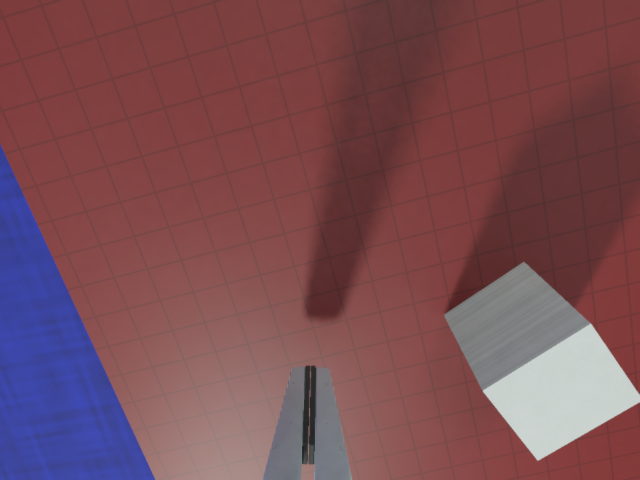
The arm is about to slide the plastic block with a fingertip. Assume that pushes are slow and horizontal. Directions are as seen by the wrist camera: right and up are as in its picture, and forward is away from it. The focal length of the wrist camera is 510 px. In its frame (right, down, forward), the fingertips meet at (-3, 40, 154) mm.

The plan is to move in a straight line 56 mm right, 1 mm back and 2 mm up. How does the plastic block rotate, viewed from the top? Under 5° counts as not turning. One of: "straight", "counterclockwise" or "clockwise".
counterclockwise

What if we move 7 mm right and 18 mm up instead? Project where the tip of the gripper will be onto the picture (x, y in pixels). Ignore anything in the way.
(333, 315)

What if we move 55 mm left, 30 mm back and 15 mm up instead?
(80, 345)

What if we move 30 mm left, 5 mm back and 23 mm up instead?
(207, 298)

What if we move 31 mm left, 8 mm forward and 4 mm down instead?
(214, 380)
